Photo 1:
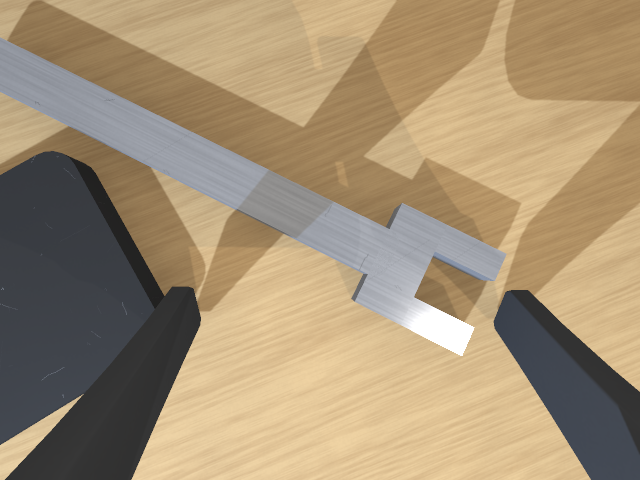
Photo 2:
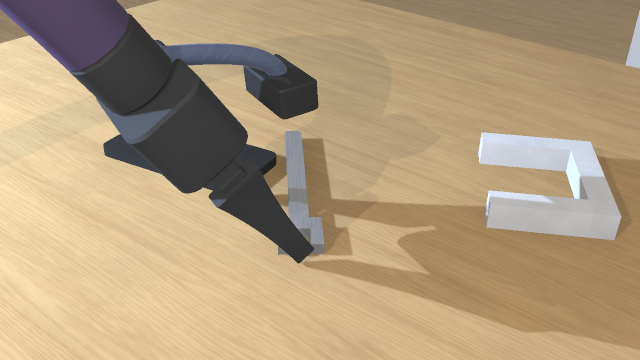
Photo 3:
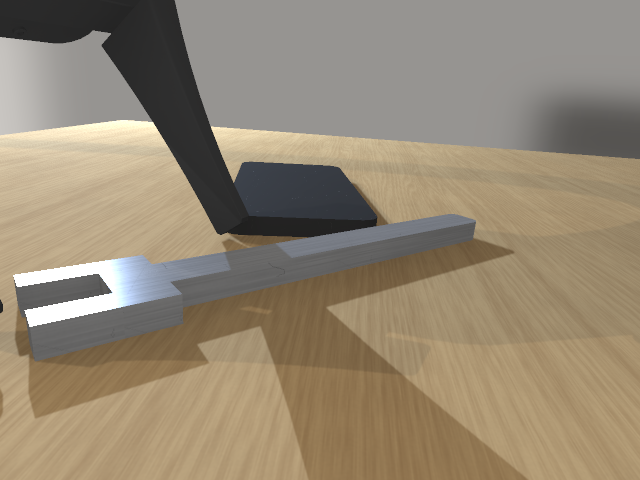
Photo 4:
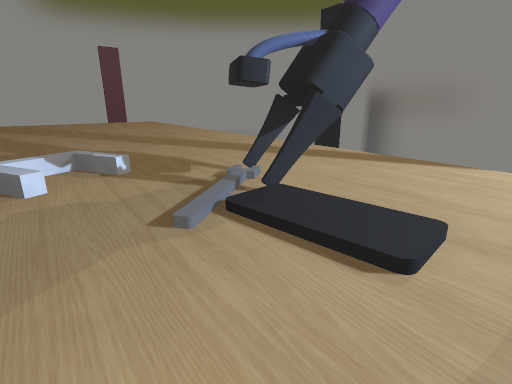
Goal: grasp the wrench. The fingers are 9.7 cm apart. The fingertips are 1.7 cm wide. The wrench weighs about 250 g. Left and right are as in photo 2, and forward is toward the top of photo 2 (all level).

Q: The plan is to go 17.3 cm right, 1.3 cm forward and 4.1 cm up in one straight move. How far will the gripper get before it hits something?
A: All the way
